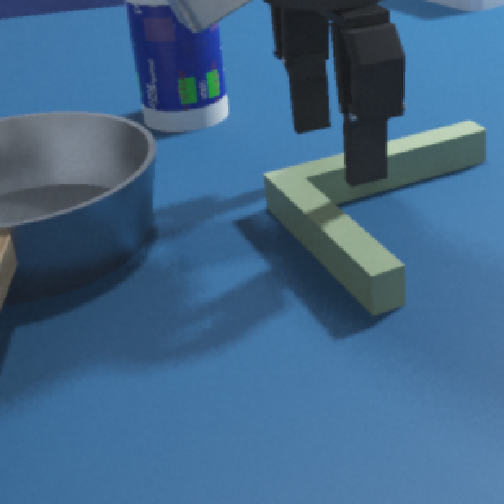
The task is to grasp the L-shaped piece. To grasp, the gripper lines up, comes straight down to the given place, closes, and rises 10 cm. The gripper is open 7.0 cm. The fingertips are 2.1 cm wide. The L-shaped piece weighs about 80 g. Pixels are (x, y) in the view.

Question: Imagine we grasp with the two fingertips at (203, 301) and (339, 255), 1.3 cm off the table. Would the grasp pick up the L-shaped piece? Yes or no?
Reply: No
